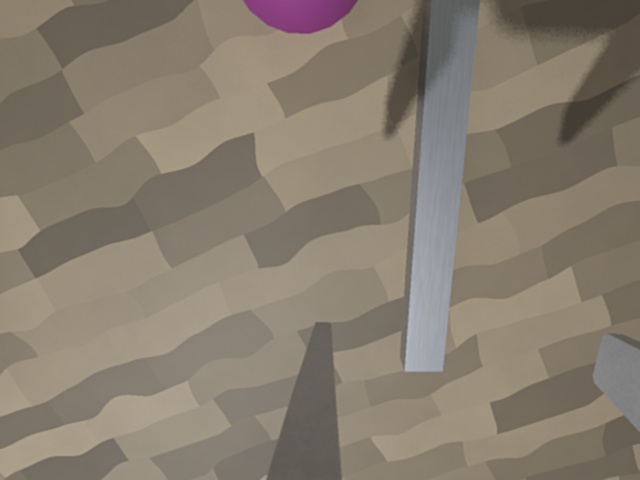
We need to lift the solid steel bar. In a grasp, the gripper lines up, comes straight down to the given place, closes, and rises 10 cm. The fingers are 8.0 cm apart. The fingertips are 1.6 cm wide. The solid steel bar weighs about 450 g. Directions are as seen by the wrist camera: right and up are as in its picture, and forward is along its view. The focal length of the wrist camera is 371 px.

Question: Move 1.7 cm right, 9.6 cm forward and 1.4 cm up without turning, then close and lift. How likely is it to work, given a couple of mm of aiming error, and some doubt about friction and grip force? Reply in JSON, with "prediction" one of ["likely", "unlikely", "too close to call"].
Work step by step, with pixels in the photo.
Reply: Open fingertips: [356, 270] and [499, 276]
Their height above the table: 0.4 cm
Way in: clear.
The fingers overlap it by 1.1 cm from their tips.
Width at the pads: 2.1 cm
Once gripped, the pads press on it head-on.
Weight: about 450 g
Center of mass: [433, 206], 3.8 cm horizontally from the middle of where it's gripped
The pads can hold that.
Answer: {"prediction": "likely"}

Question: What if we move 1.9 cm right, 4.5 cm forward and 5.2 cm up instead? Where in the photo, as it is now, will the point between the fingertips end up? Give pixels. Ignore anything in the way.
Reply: [467, 194]

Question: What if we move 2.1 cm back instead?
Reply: [496, 376]

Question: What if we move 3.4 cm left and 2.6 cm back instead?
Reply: [360, 385]

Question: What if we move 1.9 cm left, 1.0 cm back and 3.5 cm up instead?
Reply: [408, 233]

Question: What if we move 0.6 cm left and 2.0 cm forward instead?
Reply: [424, 333]

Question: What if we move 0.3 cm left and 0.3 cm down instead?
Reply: [454, 362]

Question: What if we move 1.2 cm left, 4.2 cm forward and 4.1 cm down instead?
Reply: [394, 419]

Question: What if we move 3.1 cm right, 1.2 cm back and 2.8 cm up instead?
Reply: [597, 260]
